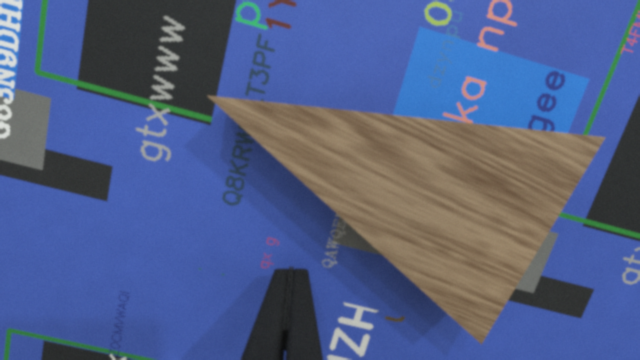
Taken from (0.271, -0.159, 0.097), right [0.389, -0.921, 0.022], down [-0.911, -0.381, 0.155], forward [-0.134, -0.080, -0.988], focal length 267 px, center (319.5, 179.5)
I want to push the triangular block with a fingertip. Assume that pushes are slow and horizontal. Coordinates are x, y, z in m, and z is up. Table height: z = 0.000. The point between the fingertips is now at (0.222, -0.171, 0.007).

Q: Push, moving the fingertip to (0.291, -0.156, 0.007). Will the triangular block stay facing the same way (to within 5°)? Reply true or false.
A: false

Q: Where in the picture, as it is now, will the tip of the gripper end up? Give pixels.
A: (329, 77)

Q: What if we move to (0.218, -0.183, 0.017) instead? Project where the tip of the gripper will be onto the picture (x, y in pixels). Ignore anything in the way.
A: (319, 317)
